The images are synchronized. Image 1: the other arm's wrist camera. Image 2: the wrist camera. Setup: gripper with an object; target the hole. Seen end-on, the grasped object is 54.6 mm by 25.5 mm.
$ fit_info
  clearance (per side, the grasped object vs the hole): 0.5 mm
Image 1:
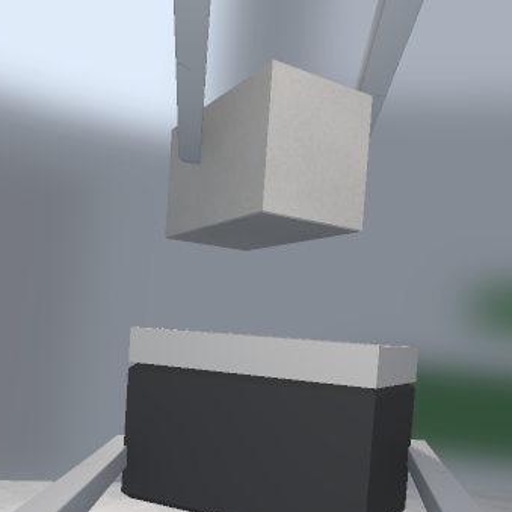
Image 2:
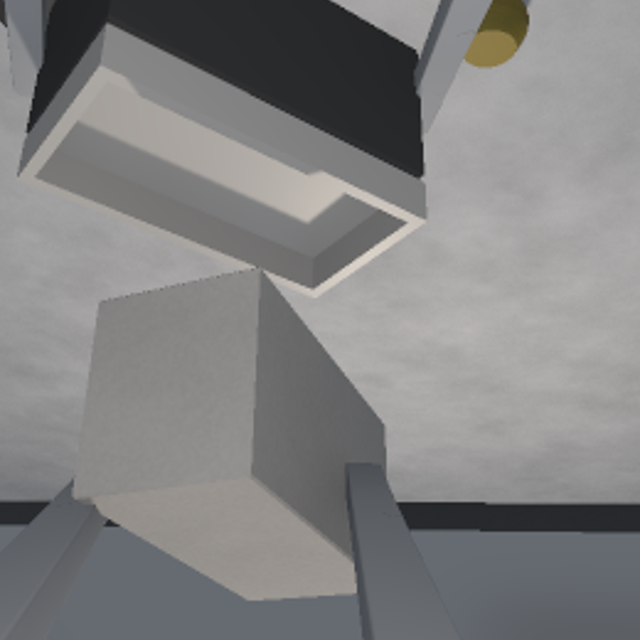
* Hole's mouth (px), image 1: (276, 337)
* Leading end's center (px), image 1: (252, 235)
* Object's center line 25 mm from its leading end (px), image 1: (259, 133)
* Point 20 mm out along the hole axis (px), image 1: (282, 251)
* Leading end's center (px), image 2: (257, 368)
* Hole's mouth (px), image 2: (225, 200)
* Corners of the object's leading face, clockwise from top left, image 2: (99, 300), (260, 265), (385, 423), (255, 441)
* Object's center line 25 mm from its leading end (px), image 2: (250, 517)
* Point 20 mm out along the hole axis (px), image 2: (217, 305)
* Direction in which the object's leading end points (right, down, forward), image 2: [0.04, -0.88, 0.48]
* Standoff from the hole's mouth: 2.5 cm
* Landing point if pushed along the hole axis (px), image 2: (263, 241)
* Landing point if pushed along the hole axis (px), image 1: (246, 334)
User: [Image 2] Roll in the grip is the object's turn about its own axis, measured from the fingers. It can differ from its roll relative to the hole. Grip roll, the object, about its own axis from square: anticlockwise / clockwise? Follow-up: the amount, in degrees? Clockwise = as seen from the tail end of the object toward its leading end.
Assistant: Anticlockwise, 22 degrees
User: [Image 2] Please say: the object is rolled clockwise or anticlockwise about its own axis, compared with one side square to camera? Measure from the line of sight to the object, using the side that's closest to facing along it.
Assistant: Anticlockwise
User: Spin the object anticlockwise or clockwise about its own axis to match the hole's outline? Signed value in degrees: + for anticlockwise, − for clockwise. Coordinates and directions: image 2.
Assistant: 32
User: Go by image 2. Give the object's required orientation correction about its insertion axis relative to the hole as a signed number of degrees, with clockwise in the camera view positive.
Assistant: -32°
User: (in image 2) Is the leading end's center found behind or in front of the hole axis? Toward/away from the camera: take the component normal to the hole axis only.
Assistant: Behind
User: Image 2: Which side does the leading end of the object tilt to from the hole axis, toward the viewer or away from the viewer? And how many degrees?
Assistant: 0 degrees
